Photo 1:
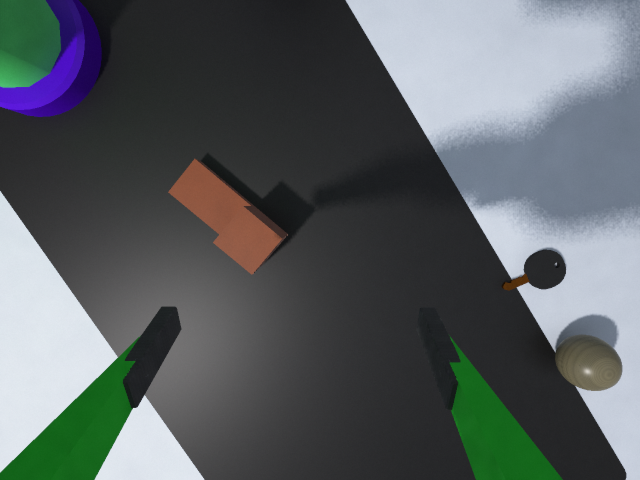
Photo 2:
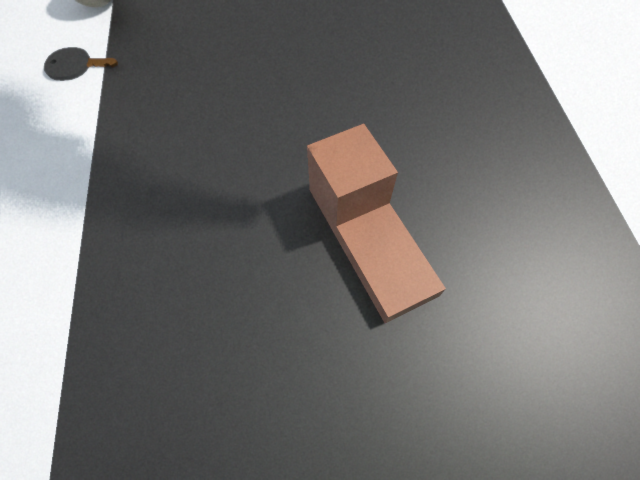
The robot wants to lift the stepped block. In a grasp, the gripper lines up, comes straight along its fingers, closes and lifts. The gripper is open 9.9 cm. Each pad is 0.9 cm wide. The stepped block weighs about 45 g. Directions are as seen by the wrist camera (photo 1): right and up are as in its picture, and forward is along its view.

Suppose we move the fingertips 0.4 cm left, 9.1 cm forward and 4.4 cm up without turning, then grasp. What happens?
A finger hits the stepped block on the way in.

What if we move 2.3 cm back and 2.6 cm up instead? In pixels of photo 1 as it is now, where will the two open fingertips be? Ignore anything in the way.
(152, 259) and (436, 259)

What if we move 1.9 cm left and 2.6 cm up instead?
(134, 255) and (372, 256)

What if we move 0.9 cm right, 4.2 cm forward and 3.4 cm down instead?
(228, 362) and (412, 363)

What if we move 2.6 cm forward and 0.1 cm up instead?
(201, 303) and (403, 304)
